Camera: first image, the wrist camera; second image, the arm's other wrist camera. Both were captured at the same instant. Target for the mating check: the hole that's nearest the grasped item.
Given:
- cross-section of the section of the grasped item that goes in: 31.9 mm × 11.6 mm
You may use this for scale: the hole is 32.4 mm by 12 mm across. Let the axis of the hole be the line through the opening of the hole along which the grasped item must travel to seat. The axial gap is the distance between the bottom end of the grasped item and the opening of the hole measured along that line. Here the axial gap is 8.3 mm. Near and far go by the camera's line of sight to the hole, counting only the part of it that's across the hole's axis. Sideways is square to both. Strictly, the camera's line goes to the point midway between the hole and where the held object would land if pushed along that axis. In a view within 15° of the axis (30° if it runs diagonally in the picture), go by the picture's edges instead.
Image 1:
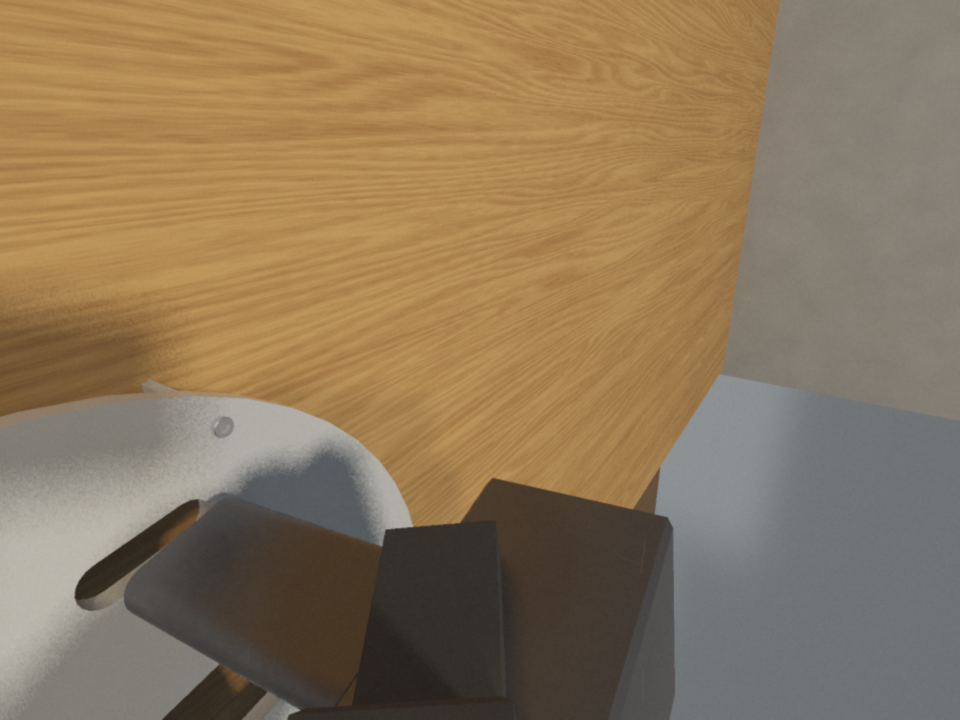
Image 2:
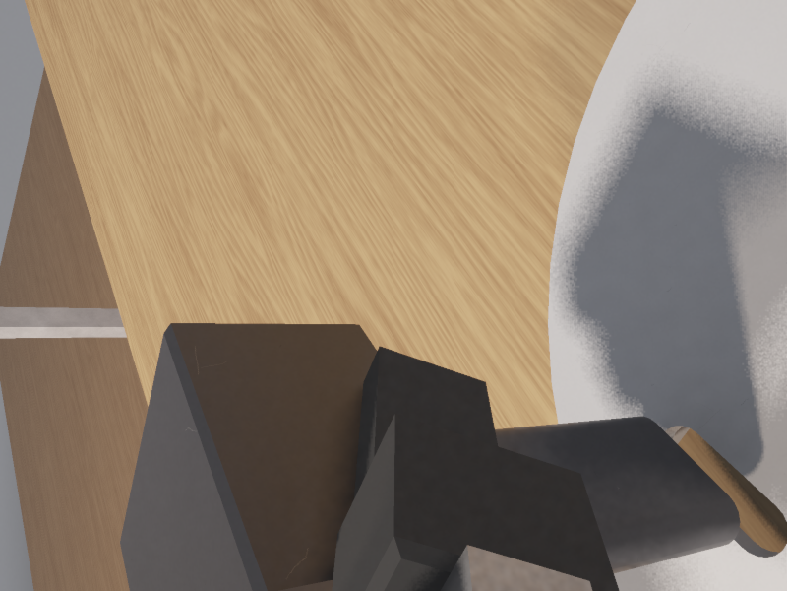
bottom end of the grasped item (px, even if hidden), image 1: x=187, y=550
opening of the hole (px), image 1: x=149, y=551
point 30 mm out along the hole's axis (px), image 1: x=224, y=606
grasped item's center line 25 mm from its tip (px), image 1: x=259, y=581
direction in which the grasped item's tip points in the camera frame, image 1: [-0.87, -0.09, 0.49]
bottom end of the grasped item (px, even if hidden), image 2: x=680, y=476
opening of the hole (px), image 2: x=718, y=488
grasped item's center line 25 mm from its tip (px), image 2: x=595, y=490
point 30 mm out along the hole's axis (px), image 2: x=636, y=510
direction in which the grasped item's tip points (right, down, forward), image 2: [0.84, 0.03, 0.54]
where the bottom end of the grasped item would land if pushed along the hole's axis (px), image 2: x=701, y=471
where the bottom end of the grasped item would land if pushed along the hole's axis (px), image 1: x=168, y=537
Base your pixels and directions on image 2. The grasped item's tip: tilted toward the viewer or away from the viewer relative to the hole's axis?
toward
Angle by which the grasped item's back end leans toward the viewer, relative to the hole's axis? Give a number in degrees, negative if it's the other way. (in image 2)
-6
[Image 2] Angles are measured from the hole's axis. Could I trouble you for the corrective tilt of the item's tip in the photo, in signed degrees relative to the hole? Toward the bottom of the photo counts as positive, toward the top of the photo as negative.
-3°
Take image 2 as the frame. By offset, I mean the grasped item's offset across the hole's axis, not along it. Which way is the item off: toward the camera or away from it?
Away from the camera, 2.5 mm.
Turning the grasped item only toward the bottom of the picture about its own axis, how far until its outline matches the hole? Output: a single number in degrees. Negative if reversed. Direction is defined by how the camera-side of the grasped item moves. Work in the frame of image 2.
2
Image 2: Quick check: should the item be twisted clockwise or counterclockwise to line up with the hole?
clockwise
